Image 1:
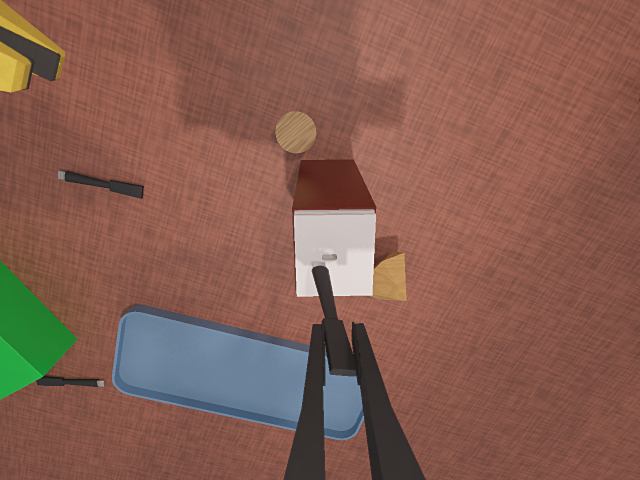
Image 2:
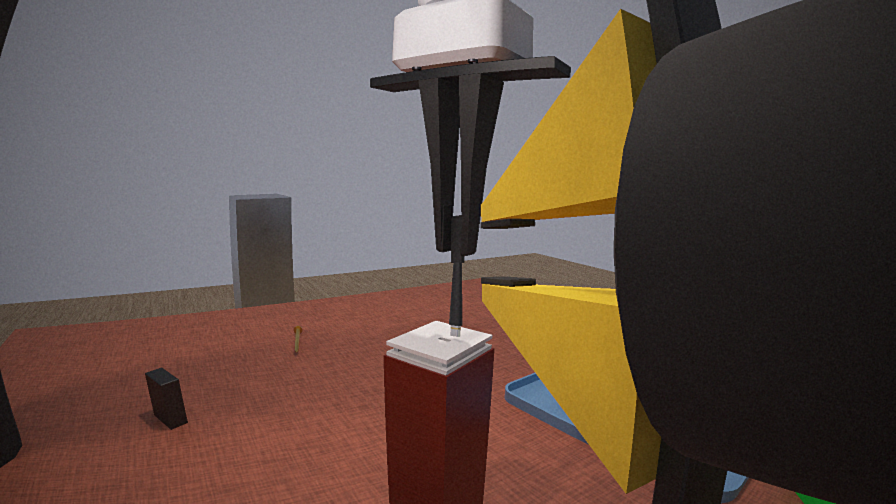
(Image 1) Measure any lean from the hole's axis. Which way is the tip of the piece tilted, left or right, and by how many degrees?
Left, 7 degrees

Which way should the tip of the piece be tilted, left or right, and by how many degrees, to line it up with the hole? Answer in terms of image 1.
Right, 7 degrees

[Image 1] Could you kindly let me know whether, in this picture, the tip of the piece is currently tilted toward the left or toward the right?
The tip is tilted toward the left.

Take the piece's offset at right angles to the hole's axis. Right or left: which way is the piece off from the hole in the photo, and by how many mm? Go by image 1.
Left, 5.5 mm

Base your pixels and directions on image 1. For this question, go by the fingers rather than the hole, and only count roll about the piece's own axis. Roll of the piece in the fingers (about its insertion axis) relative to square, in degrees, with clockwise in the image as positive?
18°

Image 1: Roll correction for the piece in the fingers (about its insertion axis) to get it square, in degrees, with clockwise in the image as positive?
-18°

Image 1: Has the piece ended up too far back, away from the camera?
Yes

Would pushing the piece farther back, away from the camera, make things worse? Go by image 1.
Yes

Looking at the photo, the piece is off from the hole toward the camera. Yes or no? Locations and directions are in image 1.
No

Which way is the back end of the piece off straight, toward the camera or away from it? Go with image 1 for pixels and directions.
Away from the camera, by 12°.

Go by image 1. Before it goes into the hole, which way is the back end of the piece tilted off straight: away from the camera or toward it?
The back end is tilted 12° away from the camera.

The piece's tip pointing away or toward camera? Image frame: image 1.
toward

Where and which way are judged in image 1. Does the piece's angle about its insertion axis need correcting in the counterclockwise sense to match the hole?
Yes.
